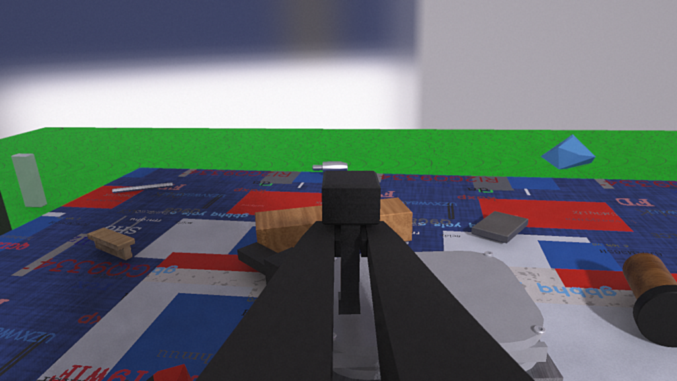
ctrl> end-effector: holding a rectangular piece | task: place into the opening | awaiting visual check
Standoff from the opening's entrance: 7 mm

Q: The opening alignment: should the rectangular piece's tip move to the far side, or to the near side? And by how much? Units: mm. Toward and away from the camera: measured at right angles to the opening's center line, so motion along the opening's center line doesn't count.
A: Far side, 5 mm
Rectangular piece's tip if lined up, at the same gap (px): (348, 286)
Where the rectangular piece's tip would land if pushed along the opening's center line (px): (349, 309)

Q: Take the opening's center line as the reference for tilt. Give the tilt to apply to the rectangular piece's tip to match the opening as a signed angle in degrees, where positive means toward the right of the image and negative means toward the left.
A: +2°
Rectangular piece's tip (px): (349, 293)
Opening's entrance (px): (349, 302)
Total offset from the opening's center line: 5 mm
